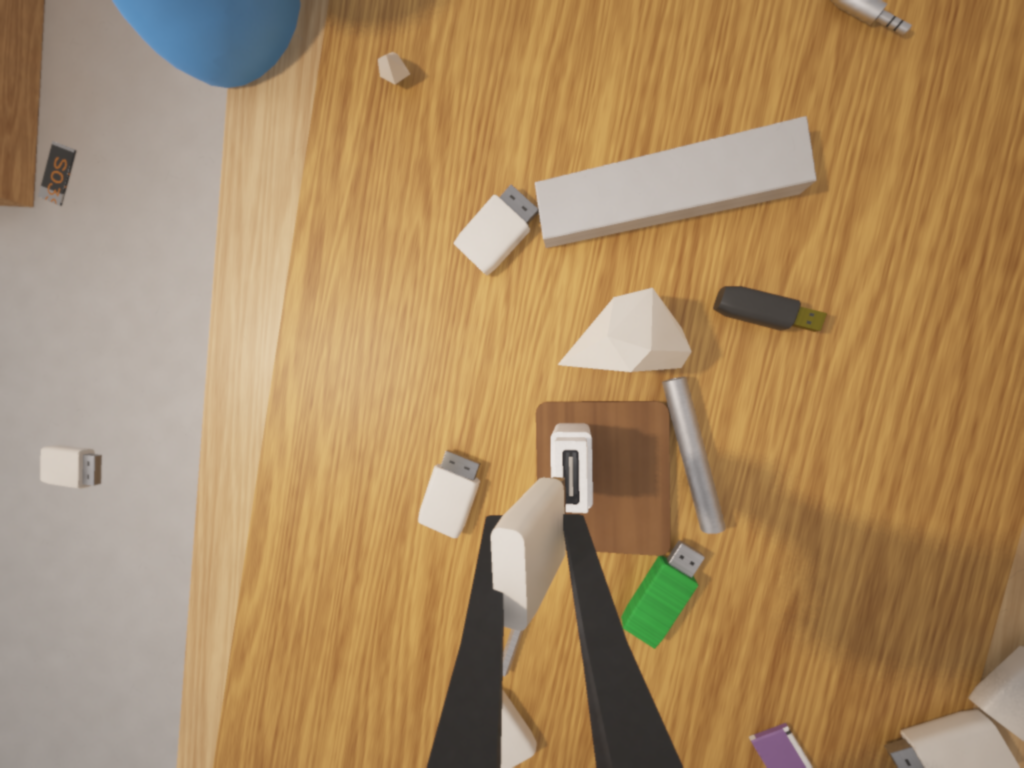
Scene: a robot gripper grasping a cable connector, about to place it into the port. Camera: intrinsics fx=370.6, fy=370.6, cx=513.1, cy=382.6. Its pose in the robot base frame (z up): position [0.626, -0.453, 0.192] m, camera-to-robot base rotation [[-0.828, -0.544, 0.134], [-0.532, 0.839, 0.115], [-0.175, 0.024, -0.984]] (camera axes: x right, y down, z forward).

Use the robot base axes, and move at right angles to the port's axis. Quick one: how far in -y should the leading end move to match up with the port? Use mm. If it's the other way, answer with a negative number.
3

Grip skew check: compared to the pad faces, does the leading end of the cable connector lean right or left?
Right

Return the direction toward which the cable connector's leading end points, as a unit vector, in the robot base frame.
[-0.15, -0.19, -0.97]

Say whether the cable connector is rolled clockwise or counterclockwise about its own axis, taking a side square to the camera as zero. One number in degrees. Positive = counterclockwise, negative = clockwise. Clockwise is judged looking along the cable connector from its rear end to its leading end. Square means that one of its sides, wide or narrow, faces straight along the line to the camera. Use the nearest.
33

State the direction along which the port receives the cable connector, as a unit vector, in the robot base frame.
[0.00, 0.00, -1.00]

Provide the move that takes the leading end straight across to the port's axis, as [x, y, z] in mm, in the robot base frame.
[-1.4, -3.4, 0.0]

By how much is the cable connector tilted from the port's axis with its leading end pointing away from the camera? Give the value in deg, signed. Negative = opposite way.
-6

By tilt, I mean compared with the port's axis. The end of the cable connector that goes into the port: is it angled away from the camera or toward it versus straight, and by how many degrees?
Toward the camera, 6°

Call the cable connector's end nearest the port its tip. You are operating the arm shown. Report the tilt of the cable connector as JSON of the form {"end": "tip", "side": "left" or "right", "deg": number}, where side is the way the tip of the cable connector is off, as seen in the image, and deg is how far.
{"end": "tip", "side": "right", "deg": 12}

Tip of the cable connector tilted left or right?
Right

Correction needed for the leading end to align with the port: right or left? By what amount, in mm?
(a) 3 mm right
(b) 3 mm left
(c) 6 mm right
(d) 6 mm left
a

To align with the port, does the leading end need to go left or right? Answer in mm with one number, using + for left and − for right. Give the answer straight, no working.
-3

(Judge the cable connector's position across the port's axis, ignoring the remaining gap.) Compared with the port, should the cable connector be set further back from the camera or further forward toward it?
Further forward
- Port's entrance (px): (570, 477)
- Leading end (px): (559, 505)
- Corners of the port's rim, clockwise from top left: (564, 452), (576, 452), (576, 501), (565, 501)
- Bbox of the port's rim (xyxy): [564, 452, 576, 501]
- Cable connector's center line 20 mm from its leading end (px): (539, 534)
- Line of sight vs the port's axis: 15°
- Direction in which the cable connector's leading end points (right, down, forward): [0.39, -0.10, 0.92]
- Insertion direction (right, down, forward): [0.17, -0.02, 0.98]
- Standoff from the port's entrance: 27 mm
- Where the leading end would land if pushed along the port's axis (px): (563, 481)
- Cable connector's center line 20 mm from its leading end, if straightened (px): (555, 531)
